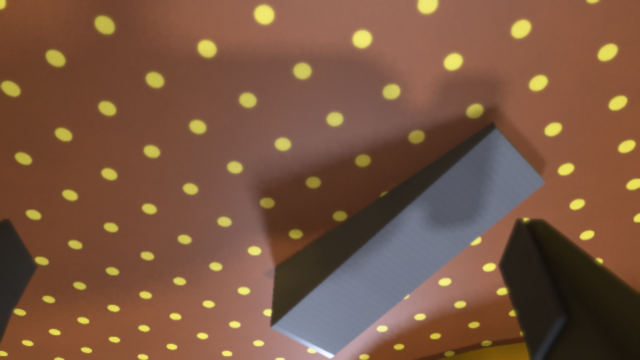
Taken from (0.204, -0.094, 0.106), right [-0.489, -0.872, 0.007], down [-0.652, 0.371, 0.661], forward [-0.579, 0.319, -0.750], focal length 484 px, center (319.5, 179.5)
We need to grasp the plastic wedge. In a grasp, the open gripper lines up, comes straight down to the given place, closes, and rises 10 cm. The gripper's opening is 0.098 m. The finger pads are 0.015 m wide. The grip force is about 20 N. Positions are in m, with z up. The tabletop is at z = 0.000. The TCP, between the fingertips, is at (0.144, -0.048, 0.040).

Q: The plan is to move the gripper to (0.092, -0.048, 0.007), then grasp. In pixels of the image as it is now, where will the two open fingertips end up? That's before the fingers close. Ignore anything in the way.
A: (209, 257) and (517, 257)

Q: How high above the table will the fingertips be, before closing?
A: 0.007 m

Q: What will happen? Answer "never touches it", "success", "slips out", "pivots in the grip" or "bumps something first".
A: success

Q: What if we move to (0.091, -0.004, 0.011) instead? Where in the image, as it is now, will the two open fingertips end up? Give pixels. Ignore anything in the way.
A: (107, 310) and (394, 309)

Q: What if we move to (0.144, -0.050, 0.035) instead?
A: (41, 222) and (508, 221)

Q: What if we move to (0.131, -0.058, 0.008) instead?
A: (145, 164) and (518, 164)

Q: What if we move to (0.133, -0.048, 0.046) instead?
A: (54, 292) and (527, 291)
